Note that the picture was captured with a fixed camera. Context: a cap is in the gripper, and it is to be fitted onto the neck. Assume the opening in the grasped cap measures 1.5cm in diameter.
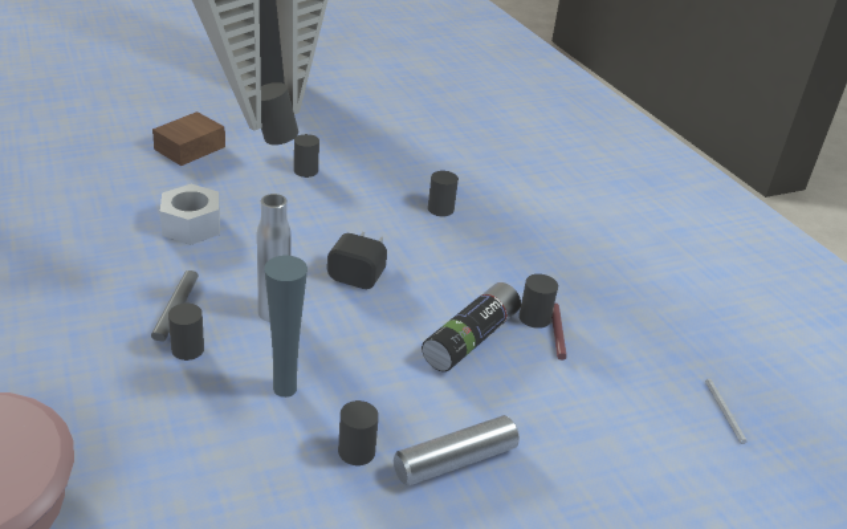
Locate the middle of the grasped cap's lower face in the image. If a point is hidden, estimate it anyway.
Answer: (281, 135)

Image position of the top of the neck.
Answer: (273, 200)

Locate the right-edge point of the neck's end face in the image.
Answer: (286, 200)

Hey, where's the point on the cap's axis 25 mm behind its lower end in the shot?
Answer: (269, 93)

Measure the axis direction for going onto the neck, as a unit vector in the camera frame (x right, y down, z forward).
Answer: [-0.01, 0.82, 0.57]

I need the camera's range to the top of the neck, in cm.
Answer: 49.7 cm

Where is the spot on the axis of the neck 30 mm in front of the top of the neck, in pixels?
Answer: (273, 152)

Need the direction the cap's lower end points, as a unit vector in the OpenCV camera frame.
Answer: [0.23, 0.80, 0.56]

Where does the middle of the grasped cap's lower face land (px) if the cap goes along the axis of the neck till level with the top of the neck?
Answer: (281, 200)

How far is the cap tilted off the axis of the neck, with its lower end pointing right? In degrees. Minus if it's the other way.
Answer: 14

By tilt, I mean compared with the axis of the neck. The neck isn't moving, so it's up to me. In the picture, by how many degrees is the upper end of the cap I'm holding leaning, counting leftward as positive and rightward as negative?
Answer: 14°
